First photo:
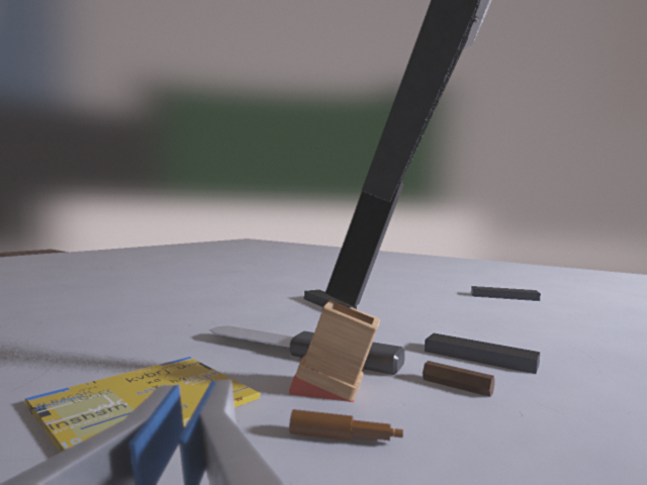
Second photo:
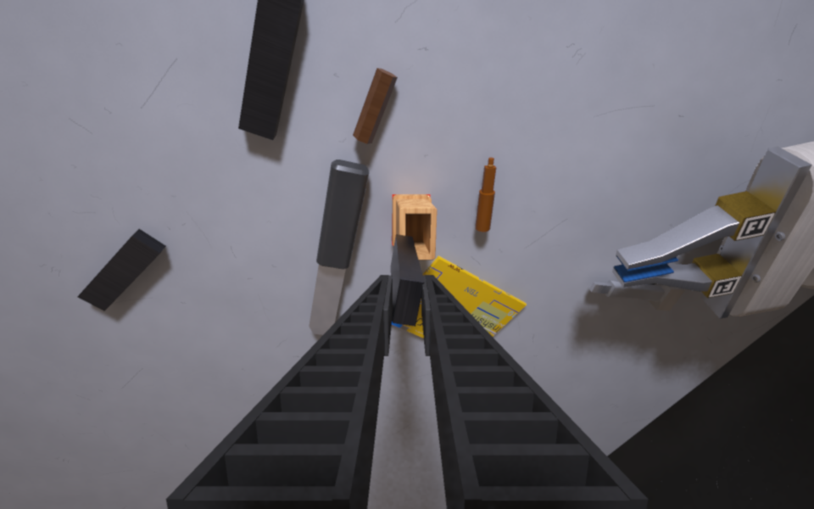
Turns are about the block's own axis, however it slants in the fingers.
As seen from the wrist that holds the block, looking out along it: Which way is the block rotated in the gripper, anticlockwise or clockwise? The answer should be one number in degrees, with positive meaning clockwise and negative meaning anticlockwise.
10
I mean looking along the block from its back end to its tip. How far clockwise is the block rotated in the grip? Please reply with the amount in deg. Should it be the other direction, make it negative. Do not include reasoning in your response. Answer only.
10
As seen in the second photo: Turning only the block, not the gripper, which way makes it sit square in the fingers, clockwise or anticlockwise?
Anticlockwise
